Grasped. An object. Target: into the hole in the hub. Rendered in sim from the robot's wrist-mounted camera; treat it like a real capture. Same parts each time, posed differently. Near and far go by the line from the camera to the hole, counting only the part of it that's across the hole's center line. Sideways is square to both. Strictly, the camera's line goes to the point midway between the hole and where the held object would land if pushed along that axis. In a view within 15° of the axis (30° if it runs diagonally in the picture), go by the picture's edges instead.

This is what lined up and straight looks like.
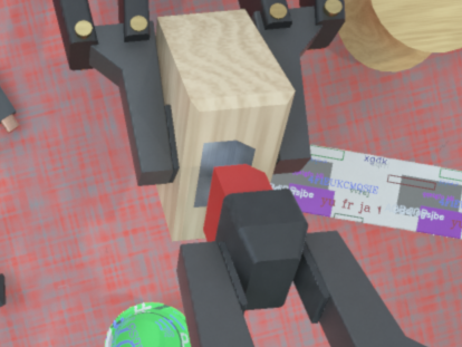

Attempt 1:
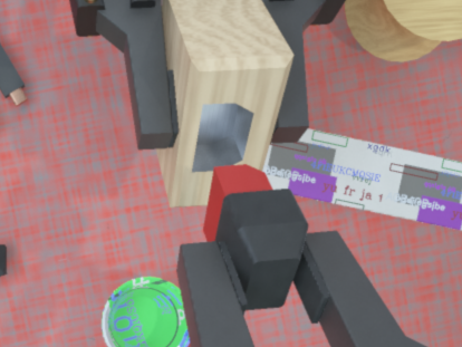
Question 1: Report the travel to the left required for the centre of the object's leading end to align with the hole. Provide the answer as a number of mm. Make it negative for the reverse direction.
-2.3
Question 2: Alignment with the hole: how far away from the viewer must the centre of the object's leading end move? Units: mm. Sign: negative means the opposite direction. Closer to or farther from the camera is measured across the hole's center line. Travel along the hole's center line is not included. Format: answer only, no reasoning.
-3.8
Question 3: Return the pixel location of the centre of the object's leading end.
[233, 196]
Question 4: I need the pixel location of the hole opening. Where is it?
[222, 138]
